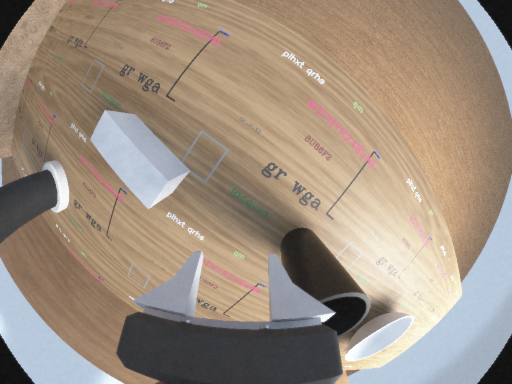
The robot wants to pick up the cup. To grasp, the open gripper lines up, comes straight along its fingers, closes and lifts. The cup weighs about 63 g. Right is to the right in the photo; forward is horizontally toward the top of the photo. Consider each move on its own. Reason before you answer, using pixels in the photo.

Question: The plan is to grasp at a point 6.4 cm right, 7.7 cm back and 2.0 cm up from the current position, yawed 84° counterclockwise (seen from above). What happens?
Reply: Open fingertips: (309, 347) and (325, 323)
Their height above the table: 10.6 cm
Way in: clear.
The fingers overlap it by 0.7 cm from their tips.
Width at the pads: 0.4 cm
Once gripped, the pads press on it head-on.
Weight: about 63 g
Center of mass: (311, 274)
The pads can hold that.
Answer: It's held firmly, and lifts cleanly.

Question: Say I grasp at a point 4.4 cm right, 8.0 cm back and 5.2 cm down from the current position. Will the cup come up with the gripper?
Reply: Open fingertips: (264, 285) and (302, 284)
Their height above the table: 3.4 cm
Way in: clear.
Between the pads: nothing. They close 0.5 cm to the side of it.
Answer: No.

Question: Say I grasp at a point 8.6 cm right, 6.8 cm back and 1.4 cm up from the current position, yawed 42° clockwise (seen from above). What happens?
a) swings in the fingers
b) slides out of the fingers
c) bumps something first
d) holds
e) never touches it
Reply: Open fingertips: (328, 314) and (351, 325)
Their height above the table: 9.9 cm
Way in: clear.
The fingers overlap it by 1.4 cm from their tips.
Width at the pads: 0.5 cm
Once gripped, the pads press on it about 5° from head-on.
Weight: about 63 g
Center of mass: (311, 274)
The pads can hold that.
Answer: d
